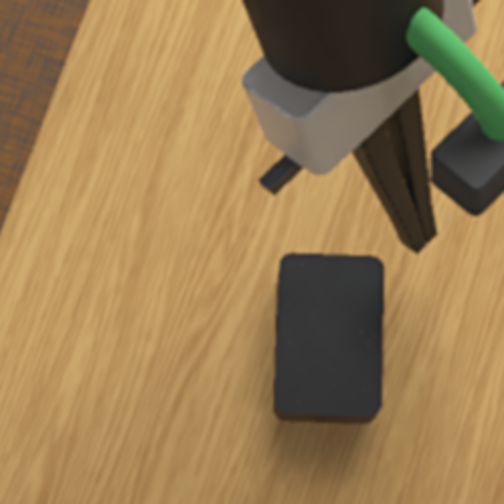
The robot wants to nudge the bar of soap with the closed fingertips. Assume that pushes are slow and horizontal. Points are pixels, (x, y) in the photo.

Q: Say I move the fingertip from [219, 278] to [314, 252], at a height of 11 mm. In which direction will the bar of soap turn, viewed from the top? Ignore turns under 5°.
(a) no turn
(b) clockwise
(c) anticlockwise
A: b

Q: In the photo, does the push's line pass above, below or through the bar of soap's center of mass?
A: Above it

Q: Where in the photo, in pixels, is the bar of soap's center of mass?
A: [328, 338]
